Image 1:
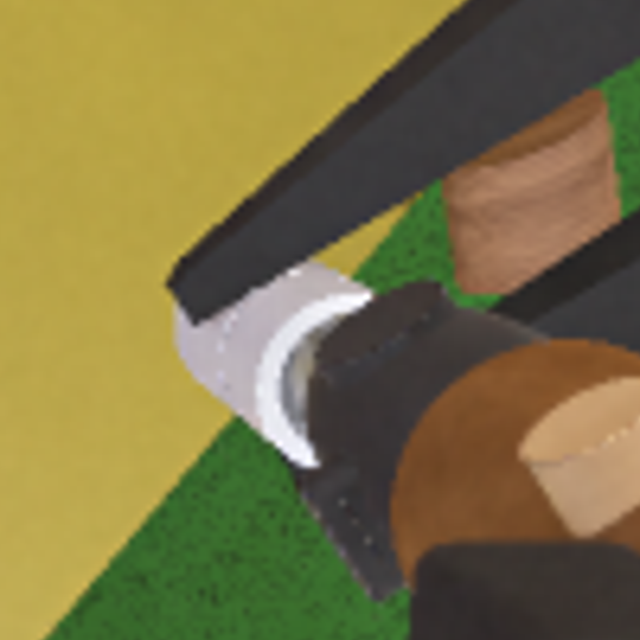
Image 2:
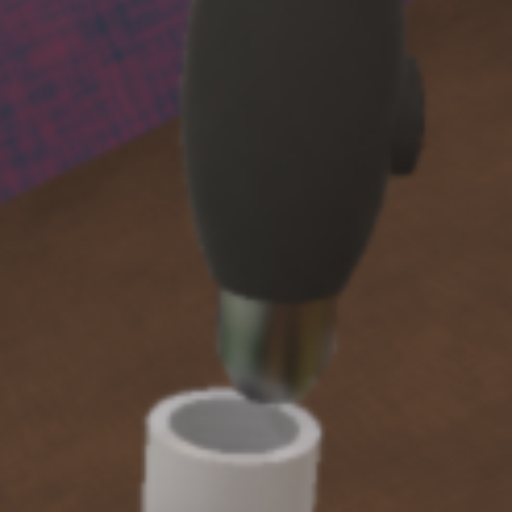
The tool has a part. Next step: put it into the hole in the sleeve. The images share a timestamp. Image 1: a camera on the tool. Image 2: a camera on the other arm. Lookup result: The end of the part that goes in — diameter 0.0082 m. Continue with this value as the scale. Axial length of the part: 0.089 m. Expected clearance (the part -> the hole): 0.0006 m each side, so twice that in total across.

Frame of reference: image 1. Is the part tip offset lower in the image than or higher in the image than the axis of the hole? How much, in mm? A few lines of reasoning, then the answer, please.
Tip at [341, 362], hole at [349, 385]
Gap along the axis ≈ 2.8 mm
Pushed straight in, it lands at [328, 354]
Its miss has a component of 30.6 px toward the top of the picture
Scale that way ≈ 14.97 px/mm
Offset = 30.6 / 14.97 = 2.0 mm
Final answer: 2.0 mm higher
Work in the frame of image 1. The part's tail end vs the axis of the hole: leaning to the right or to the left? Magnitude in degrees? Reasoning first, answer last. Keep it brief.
Tip at [341, 362]
30 mm back along its center line: [515, 475]
If it were straight, that would be at [505, 470]
The difference has a component of 9.6 px to the right
At about 18.82 px/mm, that's 9.6 / 18.82 = 0.5 mm
Its tail end leans asin(0.5 / 30) = 1° that way, so its tip points to the left
Final answer: 1 degree right
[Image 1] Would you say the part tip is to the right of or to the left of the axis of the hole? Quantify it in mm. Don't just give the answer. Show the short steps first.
Tip at [341, 362], hole at [349, 385]
Gap along the axis ≈ 2.8 mm
Pushed straight in, it lands at [328, 354]
Its miss has a component of 22.5 px to the left
Scale that way ≈ 15.22 px/mm
Offset = 22.5 / 15.22 = 1.5 mm
Final answer: 1.5 mm left
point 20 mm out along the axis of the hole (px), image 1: [450, 453]
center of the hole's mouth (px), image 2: [233, 425]
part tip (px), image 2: [271, 389]
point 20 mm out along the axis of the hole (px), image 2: [253, 157]
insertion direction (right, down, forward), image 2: [0.00, 0.92, 0.39]
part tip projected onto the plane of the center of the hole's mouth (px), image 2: [268, 425]
